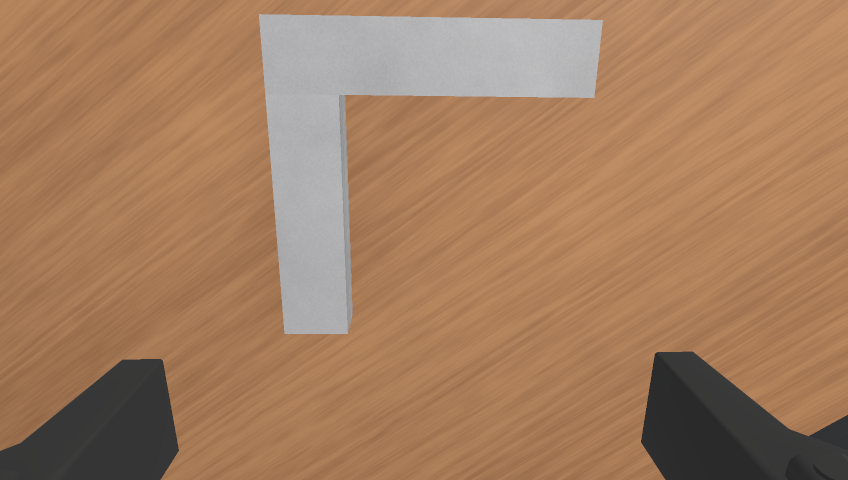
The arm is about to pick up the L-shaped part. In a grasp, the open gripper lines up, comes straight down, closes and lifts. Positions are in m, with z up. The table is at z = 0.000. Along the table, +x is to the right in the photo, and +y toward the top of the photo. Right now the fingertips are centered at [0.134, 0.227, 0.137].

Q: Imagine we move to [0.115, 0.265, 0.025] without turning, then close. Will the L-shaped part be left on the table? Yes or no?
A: Yes

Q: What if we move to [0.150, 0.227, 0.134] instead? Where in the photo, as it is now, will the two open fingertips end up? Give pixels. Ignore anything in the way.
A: [270, 395] and [727, 387]

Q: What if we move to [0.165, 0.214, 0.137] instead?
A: [352, 467] and [799, 459]
